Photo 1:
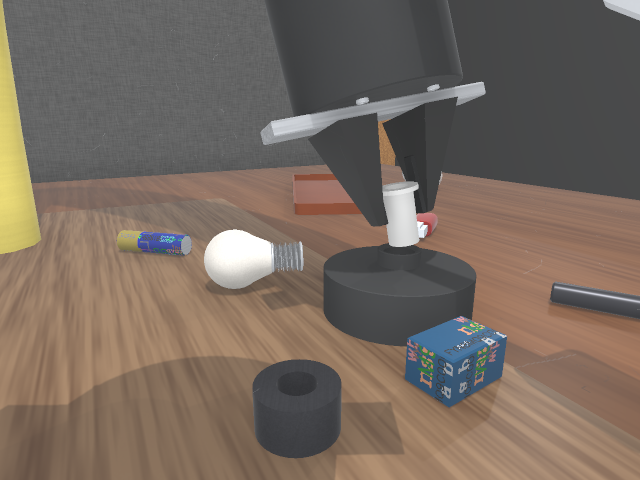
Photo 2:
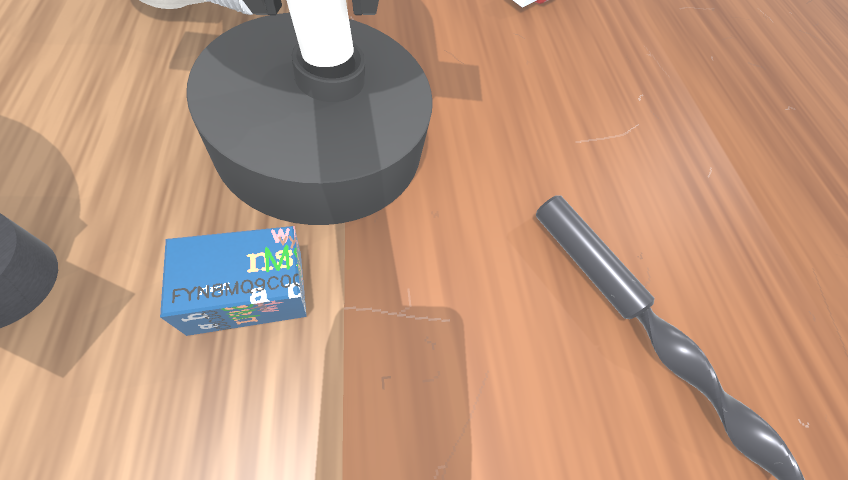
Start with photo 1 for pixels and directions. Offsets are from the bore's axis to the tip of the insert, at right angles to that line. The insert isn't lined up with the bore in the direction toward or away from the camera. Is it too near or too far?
Too near
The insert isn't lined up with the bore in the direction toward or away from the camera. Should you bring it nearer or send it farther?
Farther
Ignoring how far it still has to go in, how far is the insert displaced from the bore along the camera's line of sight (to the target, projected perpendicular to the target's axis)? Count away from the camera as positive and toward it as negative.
-2.7 mm
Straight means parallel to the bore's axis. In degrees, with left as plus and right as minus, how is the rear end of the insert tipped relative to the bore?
+10°
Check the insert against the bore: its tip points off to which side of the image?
Right
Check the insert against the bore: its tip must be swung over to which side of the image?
Left
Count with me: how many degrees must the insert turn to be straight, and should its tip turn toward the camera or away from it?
2 degrees, toward the camera.
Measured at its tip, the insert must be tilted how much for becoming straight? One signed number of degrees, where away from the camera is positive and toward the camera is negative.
-2°
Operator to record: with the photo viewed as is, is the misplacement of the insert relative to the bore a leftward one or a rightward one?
Rightward
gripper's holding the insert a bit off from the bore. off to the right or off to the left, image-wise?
to the right
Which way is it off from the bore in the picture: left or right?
Right
